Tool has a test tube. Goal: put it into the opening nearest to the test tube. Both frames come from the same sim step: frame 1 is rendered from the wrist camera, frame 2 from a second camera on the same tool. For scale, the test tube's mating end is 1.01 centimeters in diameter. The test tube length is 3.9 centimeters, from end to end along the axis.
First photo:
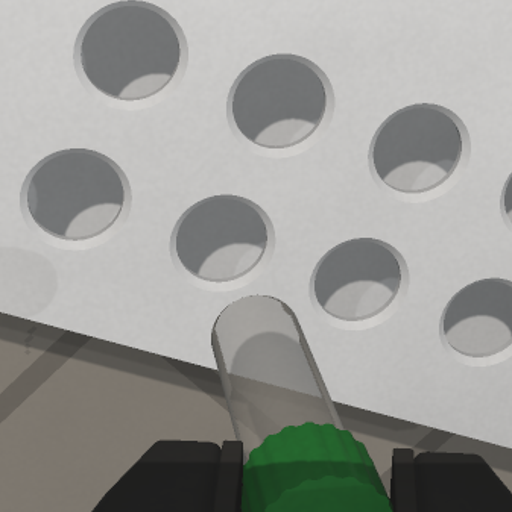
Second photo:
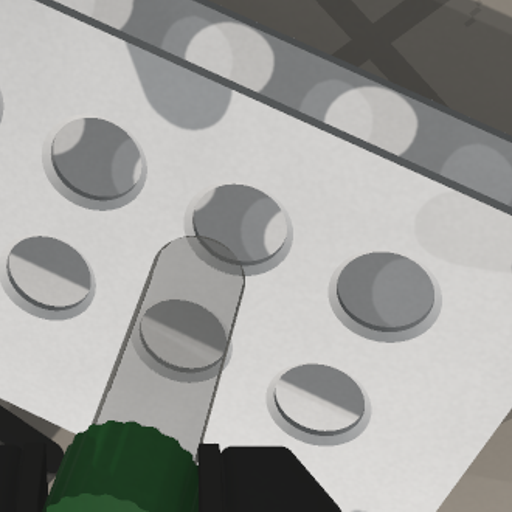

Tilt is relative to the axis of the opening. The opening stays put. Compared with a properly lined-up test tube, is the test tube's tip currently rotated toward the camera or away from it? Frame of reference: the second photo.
The tip is rotated 2° toward the camera.
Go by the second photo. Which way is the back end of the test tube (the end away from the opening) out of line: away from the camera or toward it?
Away from the camera
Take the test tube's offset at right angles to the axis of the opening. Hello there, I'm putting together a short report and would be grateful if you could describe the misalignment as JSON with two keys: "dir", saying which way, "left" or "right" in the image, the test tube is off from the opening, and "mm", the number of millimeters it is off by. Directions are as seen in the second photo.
{"dir": "left", "mm": 2.4}
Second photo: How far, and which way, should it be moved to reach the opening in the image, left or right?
2.4 mm right
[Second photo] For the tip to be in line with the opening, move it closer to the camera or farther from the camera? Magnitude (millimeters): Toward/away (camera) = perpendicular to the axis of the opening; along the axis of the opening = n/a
3.5 mm farther
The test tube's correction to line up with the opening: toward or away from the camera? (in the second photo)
Away
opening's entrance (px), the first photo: (222, 244)
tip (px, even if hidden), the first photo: (254, 332)
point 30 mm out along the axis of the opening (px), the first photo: (265, 368)
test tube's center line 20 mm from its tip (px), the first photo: (285, 422)
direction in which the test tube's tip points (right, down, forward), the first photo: [-0.17, -0.31, 0.93]
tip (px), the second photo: (200, 270)
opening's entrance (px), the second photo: (237, 229)
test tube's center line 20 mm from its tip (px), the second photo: (160, 393)
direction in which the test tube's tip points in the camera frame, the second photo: [0.26, -0.50, 0.82]
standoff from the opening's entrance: 15.3 mm
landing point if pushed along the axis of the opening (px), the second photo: (226, 199)
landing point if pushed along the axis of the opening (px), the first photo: (234, 272)
